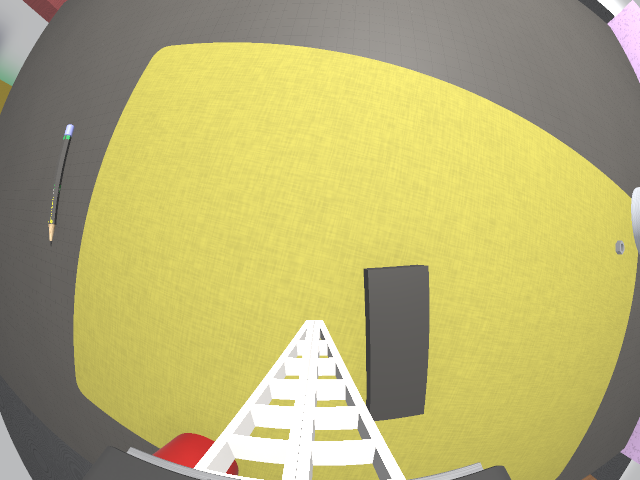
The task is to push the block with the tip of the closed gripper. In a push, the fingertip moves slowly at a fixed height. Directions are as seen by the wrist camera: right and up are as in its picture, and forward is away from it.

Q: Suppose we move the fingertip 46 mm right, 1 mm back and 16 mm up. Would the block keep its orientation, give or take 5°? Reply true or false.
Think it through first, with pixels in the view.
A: The push goes from [314, 324] to [394, 295].
In the view, it goes mostly right.
The center of mass is at [396, 345].
The push's line passes above the center of mass.
Pushing right, above the center of mass, turns it clockwise.
Answer: false

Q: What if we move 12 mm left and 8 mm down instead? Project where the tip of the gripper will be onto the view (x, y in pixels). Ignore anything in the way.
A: [294, 336]
